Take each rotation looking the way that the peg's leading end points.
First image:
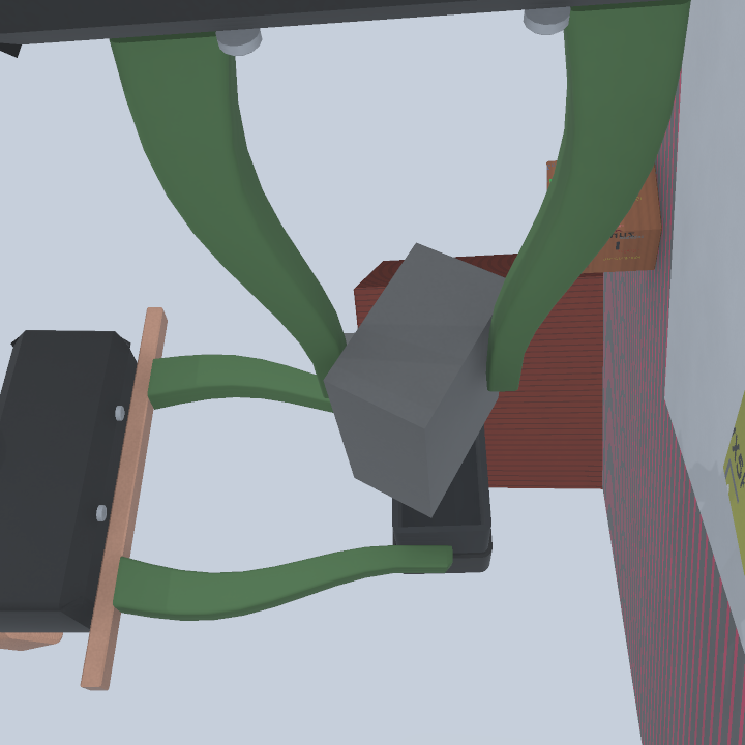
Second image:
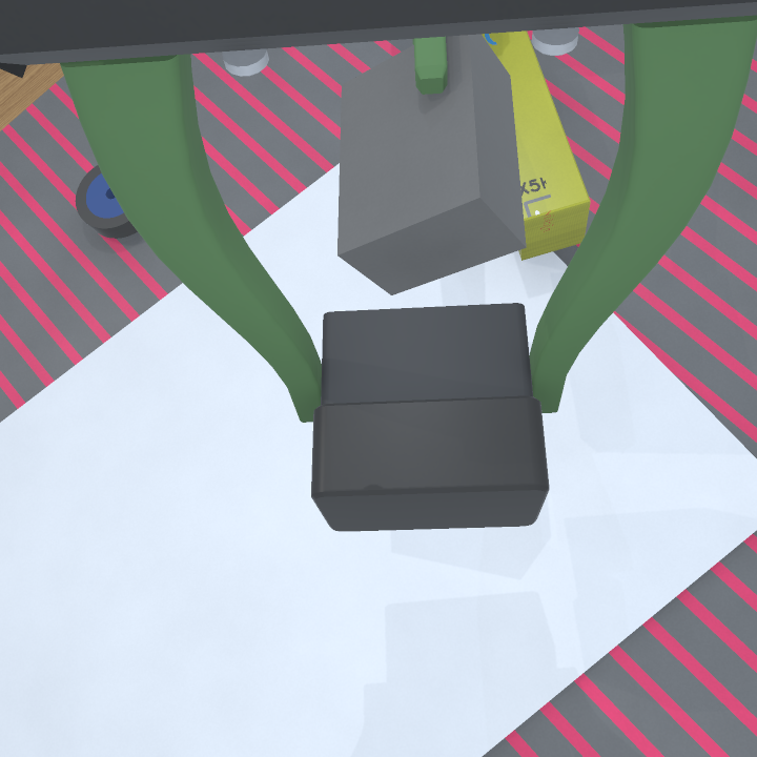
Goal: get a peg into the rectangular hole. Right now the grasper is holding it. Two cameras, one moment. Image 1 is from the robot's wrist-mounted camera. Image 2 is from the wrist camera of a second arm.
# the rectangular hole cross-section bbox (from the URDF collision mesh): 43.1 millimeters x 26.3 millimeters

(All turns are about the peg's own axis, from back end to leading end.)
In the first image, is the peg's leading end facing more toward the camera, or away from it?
Away
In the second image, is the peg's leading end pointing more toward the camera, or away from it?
Toward
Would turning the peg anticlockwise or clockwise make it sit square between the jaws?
Anticlockwise
